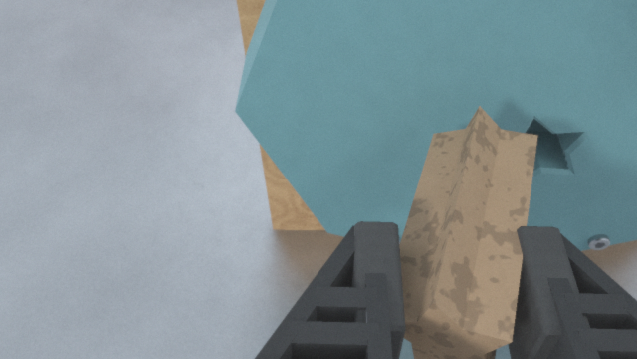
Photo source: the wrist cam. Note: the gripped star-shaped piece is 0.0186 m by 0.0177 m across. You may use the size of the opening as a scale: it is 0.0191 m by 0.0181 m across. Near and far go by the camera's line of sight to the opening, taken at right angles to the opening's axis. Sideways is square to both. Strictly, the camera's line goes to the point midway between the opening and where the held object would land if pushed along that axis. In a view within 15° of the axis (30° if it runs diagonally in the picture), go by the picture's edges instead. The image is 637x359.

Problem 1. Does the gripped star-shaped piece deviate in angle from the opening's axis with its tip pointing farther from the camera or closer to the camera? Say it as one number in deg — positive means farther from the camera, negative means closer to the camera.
7
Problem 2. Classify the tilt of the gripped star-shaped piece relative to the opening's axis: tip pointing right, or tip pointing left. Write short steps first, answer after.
Tip at (485, 146)
30 mm back along its center line: (456, 284)
If it were straight, that would be at (518, 294)
The difference has a component of 56.1 px left
At about 6.8 px/mm, that's 56.1 / 6.8 = 8.2 mm
Its rear end leans asin(8.2 / 30) = 16° that way, so its tip points right
So: Right
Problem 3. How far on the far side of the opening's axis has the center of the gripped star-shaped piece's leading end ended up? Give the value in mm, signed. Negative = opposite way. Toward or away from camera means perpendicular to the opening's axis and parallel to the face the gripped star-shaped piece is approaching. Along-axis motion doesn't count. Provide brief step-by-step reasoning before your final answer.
Tip at (485, 146), opening at (539, 153)
Gap along the axis ≈ 9.3 mm
Pushed straight in, it lands at (477, 111)
Its miss has a component of 55.7 px closer to the camera
Scale that way ≈ 3.34 px/mm
Offset = 55.7 / 3.34 = 16.7 mm
So: -16.7
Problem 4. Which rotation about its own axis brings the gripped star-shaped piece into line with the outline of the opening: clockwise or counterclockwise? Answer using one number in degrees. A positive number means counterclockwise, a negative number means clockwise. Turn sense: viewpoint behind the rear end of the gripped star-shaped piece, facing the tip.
2
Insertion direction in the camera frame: [0.01, -0.72, 0.69]
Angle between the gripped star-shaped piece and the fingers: 17 degrees
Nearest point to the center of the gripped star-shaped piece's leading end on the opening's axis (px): (549, 188)
